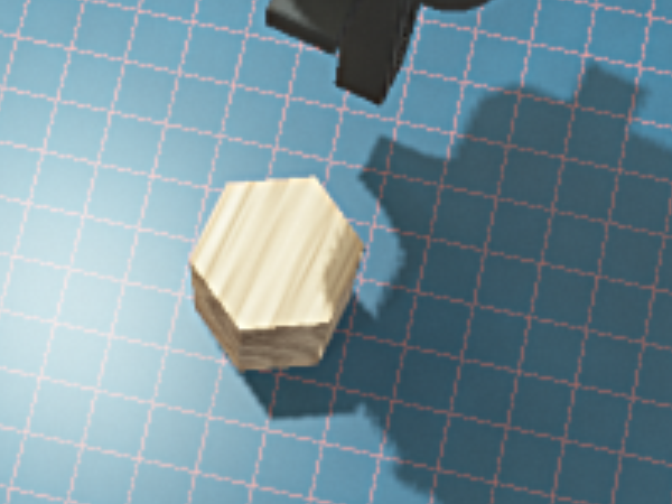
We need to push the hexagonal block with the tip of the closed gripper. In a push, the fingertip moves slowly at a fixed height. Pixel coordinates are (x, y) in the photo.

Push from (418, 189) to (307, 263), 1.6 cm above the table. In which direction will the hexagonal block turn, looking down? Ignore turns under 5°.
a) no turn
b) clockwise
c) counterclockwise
a
